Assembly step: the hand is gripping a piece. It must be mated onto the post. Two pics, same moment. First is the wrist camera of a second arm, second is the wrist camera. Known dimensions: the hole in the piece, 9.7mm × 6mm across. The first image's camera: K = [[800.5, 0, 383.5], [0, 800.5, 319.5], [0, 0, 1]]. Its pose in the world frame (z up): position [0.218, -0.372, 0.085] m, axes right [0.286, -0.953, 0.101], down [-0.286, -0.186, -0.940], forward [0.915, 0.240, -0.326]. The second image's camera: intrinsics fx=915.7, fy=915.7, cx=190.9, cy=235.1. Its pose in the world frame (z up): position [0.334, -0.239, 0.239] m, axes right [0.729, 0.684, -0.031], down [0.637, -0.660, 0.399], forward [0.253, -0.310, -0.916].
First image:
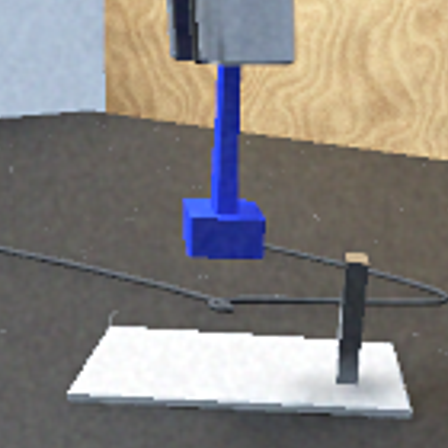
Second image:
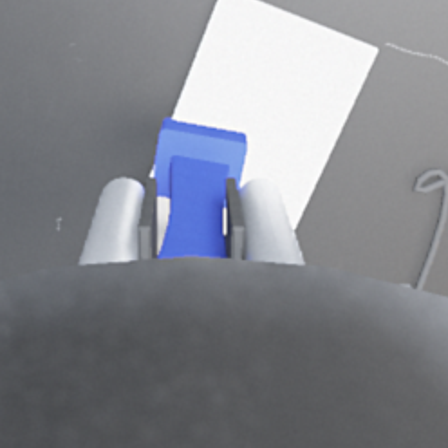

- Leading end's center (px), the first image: (222, 247)
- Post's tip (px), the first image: (356, 257)
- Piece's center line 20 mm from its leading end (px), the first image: (225, 158)
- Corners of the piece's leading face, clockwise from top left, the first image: (183, 235), (252, 237), (264, 260), (188, 258)
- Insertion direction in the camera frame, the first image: [-0.10, 0.94, 0.33]
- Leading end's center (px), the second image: (199, 157)
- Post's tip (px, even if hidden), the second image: (188, 278)
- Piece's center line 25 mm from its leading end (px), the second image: (197, 196)
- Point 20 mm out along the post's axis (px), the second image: (185, 317)
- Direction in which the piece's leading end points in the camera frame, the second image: [0.03, -0.40, 0.92]
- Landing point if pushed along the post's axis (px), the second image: (200, 153)
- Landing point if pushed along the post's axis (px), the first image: (222, 258)

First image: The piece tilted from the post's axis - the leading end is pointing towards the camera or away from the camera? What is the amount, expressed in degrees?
0.0°

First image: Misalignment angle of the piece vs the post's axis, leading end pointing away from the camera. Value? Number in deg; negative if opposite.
0.0

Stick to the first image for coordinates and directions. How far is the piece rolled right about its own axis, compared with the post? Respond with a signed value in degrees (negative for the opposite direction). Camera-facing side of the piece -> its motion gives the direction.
10.8

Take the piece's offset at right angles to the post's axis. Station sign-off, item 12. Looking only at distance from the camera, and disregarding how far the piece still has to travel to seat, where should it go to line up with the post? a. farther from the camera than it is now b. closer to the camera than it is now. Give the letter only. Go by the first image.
a

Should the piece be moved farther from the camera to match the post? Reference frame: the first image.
Yes

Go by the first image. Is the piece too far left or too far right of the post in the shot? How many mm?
Left, 31 mm

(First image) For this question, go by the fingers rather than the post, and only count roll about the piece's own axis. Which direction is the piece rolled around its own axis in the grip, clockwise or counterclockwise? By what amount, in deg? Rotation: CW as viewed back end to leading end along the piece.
10.1° clockwise

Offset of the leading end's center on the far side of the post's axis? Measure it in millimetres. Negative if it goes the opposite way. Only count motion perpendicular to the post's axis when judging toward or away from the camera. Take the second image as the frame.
-33

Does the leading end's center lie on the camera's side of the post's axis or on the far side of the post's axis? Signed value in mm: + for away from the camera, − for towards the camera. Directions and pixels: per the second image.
-33
